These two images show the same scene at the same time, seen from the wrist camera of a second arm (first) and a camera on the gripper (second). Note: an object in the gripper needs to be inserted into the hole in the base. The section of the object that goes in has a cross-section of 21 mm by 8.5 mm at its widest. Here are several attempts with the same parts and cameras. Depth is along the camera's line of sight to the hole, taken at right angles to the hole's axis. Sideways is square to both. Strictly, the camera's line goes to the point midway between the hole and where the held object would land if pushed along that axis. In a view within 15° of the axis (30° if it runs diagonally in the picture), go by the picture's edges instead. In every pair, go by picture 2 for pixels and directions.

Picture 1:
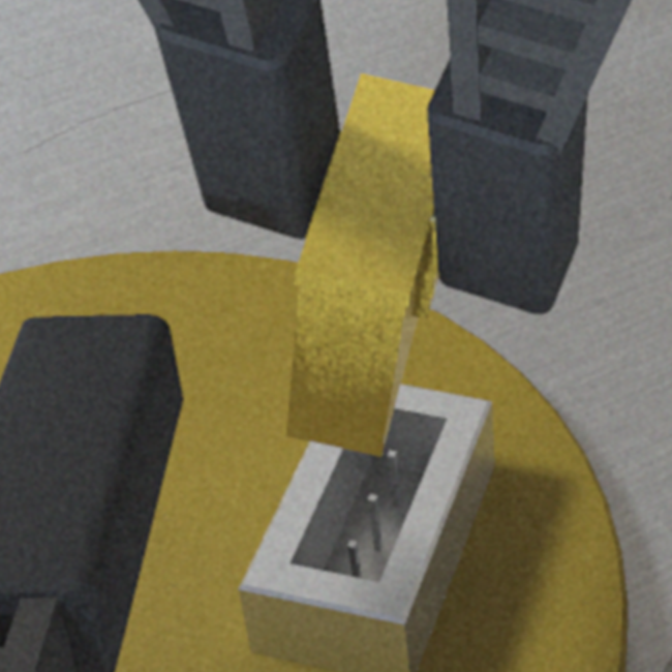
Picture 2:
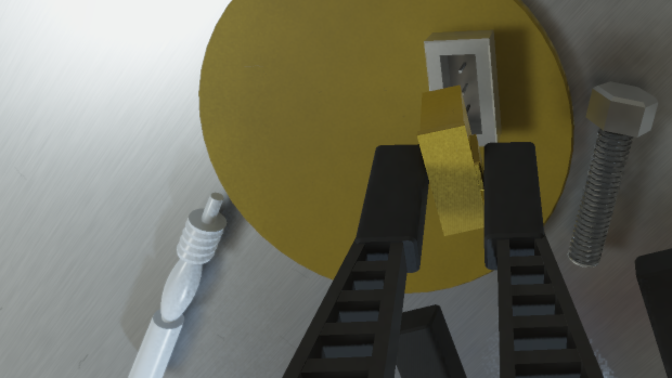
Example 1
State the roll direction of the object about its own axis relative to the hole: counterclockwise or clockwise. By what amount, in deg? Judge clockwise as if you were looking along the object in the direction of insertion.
7° counterclockwise

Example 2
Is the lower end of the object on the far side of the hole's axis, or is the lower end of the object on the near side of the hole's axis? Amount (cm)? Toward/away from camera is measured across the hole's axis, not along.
0.09 cm to the far side

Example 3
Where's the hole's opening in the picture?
(461, 95)

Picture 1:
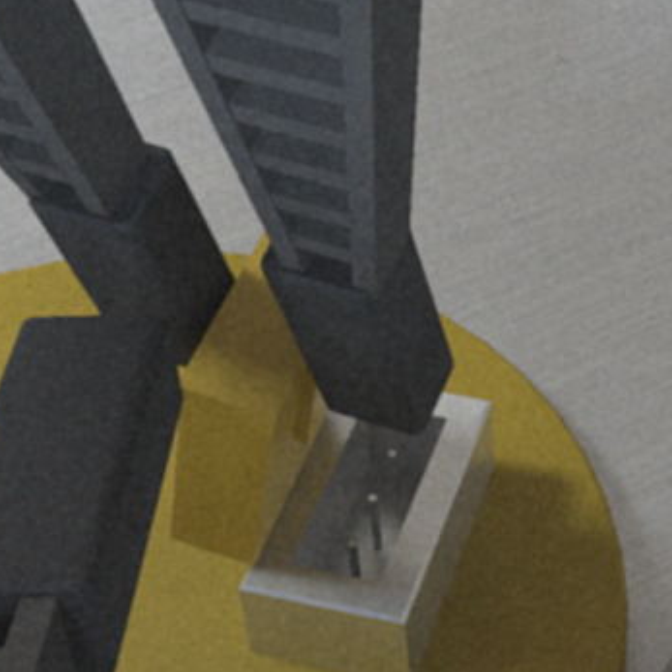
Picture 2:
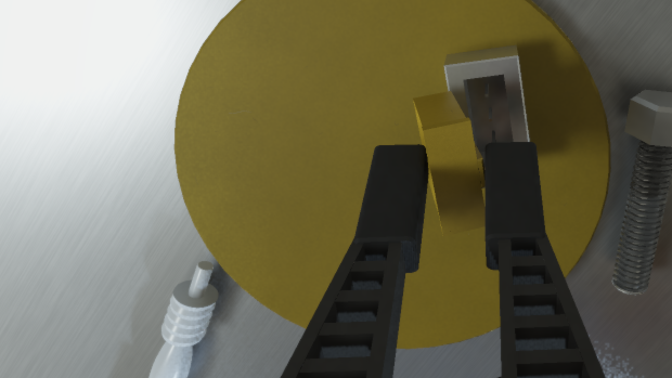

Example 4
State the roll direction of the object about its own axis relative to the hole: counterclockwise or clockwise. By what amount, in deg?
0°

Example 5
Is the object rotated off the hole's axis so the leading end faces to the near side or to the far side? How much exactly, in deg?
3° to the far side

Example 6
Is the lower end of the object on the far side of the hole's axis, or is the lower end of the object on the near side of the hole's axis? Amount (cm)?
0.46 cm to the far side

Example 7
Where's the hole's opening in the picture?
(490, 122)
